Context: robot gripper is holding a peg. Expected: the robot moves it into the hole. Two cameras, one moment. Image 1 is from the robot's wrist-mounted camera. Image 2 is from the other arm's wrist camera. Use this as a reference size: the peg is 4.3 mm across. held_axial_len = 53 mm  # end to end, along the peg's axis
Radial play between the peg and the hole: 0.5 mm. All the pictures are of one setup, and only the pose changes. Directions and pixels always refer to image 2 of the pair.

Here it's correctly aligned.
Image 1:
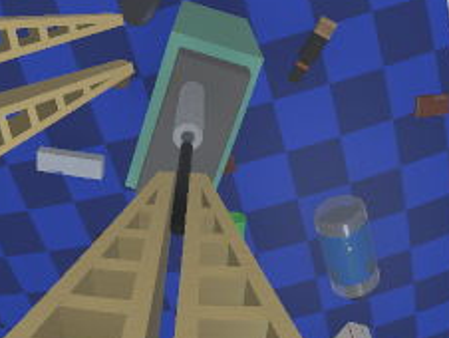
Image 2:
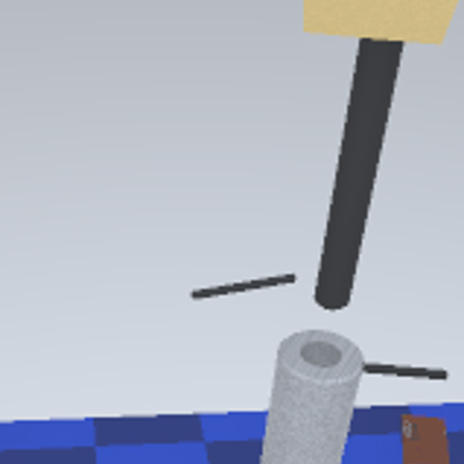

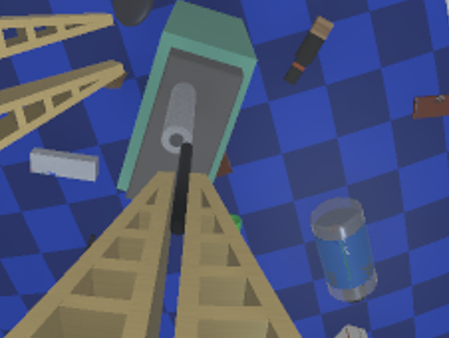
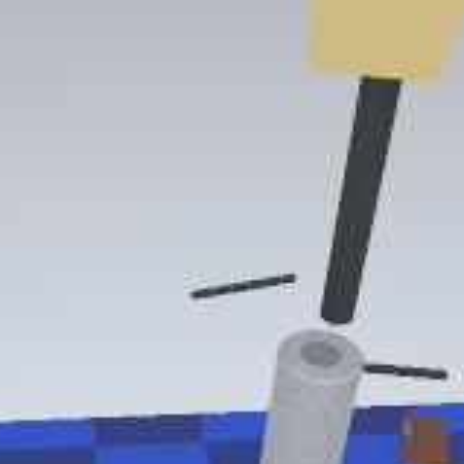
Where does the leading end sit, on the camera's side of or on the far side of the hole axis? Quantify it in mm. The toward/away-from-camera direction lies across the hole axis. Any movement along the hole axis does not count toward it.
far side, 3.8 mm
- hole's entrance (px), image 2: [321, 354]

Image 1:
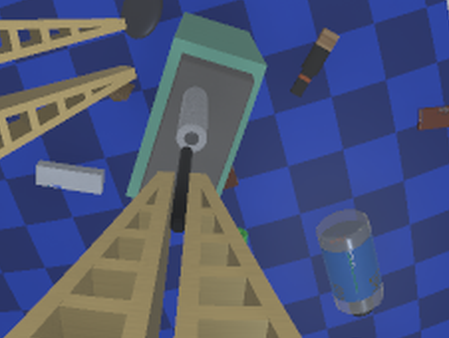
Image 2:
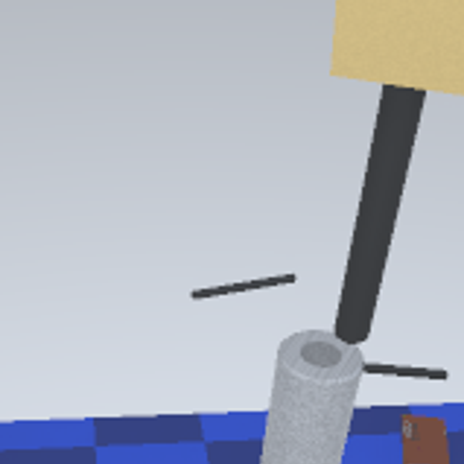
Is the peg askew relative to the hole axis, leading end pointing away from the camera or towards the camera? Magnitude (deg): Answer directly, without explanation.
0°
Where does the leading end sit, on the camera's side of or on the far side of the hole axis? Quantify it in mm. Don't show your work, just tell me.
camera's side, 1.4 mm
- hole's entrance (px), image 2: [321, 354]

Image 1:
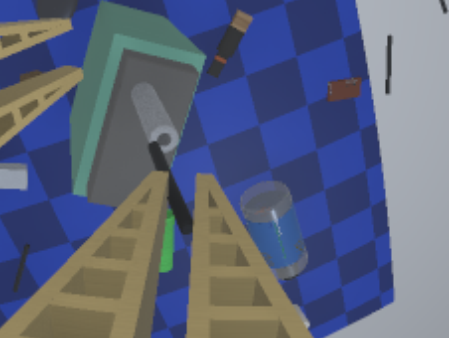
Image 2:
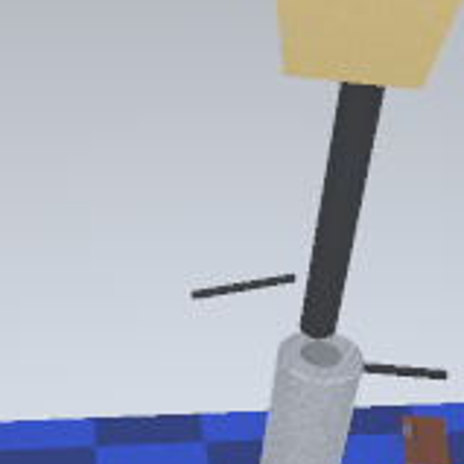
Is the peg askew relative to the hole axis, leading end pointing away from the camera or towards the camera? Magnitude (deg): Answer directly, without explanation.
0°
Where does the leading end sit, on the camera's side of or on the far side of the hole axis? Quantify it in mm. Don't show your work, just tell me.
camera's side, 5.2 mm
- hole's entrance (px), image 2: [321, 354]
